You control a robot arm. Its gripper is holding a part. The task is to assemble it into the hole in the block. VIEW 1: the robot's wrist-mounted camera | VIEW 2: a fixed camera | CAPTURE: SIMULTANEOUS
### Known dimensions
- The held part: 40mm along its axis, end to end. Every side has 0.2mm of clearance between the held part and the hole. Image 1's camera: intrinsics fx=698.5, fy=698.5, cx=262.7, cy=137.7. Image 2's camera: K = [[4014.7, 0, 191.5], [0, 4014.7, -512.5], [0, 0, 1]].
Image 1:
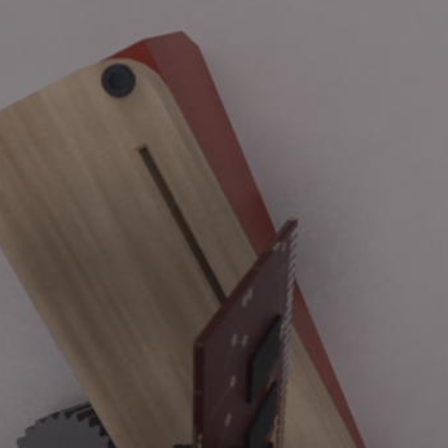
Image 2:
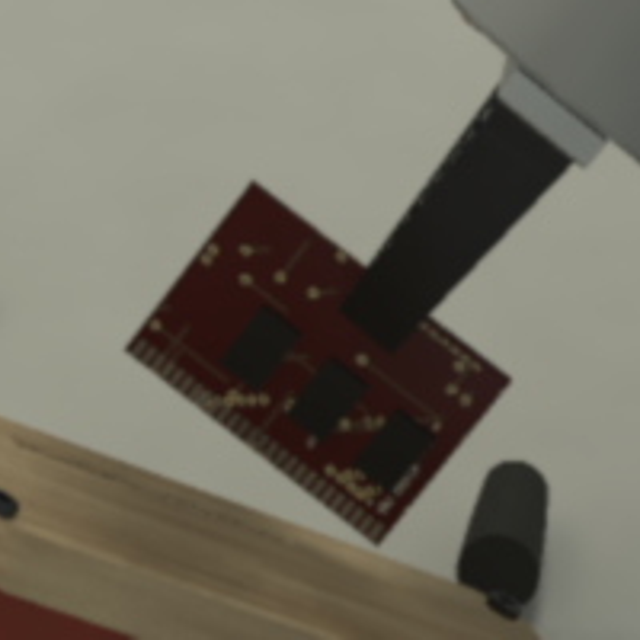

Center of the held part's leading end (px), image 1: (286, 343)
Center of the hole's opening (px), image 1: (203, 265)
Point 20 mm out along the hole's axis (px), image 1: (185, 307)
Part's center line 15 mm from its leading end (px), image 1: (258, 392)
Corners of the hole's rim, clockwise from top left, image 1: (137, 152), (146, 148), (266, 373), (258, 377)
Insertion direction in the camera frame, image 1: [0.07, -0.19, 0.98]
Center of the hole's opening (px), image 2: (154, 490)
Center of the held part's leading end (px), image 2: (250, 446)
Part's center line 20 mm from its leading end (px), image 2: (314, 365)
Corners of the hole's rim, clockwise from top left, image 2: (16, 438), (284, 535), (288, 541), (20, 444)
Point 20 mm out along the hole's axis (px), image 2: (210, 386)
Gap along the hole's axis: 9 mm
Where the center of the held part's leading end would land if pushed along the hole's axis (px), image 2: (225, 494)
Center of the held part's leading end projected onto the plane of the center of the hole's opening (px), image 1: (288, 321)
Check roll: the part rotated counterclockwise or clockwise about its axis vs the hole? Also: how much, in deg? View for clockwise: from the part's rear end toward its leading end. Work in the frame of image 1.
31° clockwise
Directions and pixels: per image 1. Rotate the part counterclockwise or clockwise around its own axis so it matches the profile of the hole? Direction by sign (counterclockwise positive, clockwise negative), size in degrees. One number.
31
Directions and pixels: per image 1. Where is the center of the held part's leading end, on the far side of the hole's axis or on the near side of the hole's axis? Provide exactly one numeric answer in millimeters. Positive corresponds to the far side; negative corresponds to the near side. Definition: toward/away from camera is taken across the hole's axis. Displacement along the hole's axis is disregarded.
8
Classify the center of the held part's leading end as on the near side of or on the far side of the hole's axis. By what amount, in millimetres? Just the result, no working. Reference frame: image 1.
8 mm to the far side
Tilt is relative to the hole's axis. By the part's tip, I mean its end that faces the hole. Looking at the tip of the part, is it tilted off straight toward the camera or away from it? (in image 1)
Toward
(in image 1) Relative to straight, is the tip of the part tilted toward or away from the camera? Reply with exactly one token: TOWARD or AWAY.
TOWARD
